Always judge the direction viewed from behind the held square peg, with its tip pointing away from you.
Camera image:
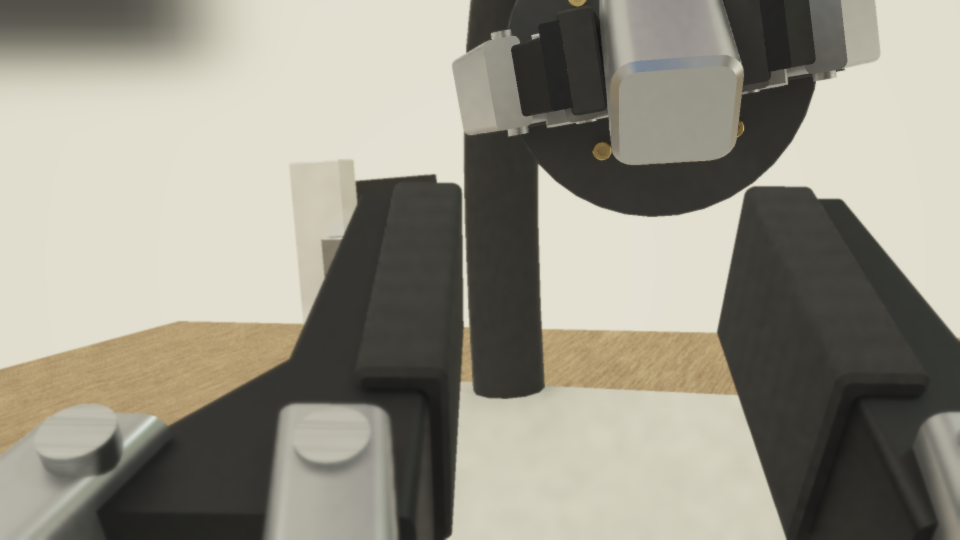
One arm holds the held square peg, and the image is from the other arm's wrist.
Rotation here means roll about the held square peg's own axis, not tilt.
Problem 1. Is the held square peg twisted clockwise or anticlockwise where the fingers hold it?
Anticlockwise
